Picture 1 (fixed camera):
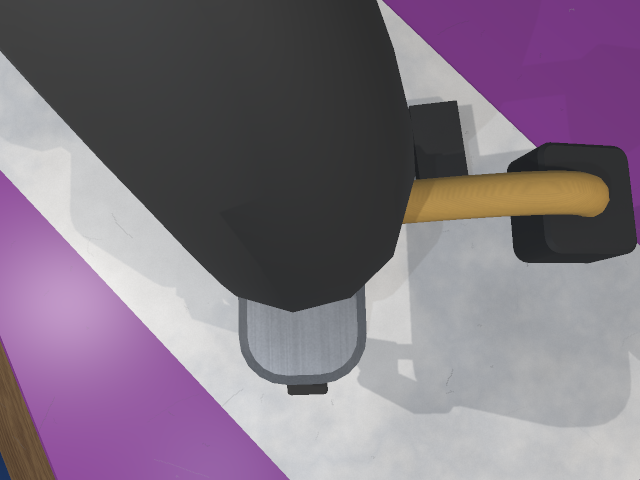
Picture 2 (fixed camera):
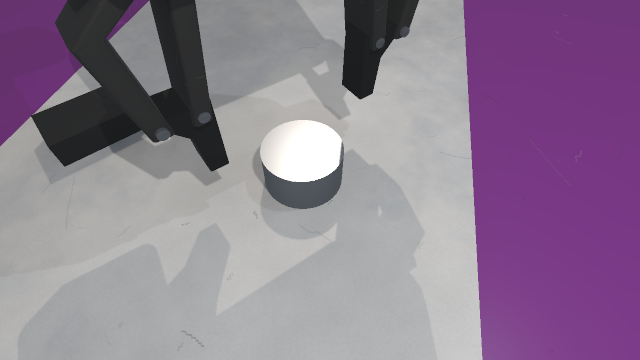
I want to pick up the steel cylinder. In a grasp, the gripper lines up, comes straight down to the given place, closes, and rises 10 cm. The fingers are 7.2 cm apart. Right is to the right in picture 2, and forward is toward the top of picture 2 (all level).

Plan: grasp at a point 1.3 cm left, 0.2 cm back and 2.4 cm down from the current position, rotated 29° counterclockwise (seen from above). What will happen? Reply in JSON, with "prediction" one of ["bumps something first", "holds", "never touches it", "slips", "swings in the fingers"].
{"prediction": "slips"}
